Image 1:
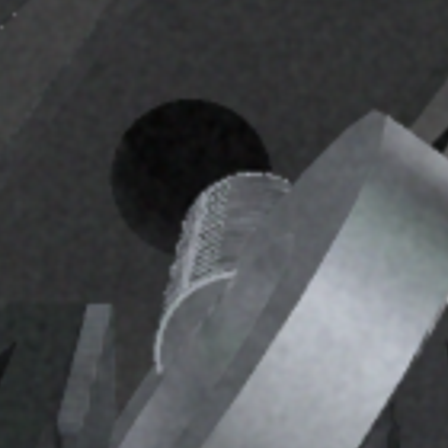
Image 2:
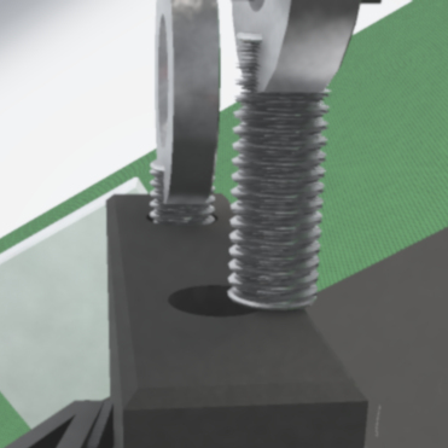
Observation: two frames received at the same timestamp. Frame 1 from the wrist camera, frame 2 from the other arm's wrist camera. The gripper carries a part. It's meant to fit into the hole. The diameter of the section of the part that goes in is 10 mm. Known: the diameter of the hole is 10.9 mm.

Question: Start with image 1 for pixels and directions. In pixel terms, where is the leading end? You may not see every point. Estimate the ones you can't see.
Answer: (254, 241)

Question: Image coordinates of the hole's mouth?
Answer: (191, 178)

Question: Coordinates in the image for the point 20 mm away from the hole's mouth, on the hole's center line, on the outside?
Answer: (172, 248)

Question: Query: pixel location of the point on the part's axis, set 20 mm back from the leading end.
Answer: (245, 319)

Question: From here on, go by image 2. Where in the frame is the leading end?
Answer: (272, 298)

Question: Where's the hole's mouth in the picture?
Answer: (217, 300)

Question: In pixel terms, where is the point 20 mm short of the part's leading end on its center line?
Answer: (281, 111)

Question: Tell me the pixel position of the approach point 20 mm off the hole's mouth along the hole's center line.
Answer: (222, 113)

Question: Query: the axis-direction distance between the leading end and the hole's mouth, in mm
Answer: 0

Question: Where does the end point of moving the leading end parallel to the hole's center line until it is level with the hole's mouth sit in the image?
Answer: (272, 301)

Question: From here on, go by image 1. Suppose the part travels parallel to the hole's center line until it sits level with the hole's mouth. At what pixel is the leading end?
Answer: (254, 239)

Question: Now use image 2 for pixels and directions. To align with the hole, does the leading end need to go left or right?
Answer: Left

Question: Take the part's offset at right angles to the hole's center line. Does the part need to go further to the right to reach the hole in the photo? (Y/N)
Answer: N

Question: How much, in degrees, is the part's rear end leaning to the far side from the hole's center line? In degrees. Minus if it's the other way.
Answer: 0

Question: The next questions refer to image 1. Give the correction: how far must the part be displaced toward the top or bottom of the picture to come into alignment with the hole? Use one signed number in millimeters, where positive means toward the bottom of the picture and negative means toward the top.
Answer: -4 mm
